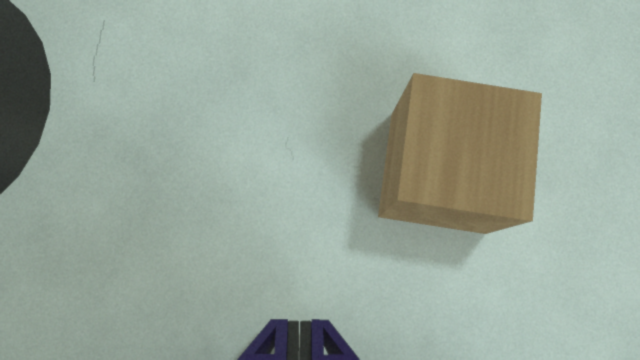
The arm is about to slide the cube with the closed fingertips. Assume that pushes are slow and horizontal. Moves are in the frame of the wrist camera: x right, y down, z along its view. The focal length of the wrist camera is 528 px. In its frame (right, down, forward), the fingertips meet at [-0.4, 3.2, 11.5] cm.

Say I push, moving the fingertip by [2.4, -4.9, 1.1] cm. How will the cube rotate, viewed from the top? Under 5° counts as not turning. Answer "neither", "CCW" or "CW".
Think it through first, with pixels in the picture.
The push goes from [299, 326] to [400, 105].
In the picture, it goes mostly up.
The center of mass is at [452, 160]. Projected to the push's height, it's at [447, 164].
The push's line passes left of the center of mass.
Pushing up, left of the center of mass, turns it clockwise.
Answer: CW
